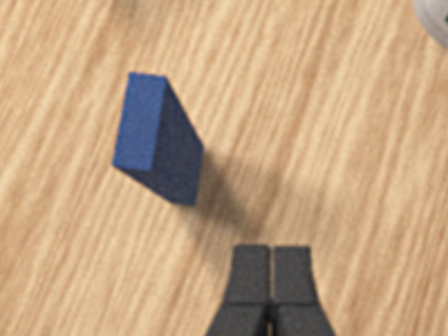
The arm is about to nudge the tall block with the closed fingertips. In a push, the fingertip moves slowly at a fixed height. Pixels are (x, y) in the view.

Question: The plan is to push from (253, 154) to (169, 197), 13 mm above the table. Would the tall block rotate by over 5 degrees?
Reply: Yes.
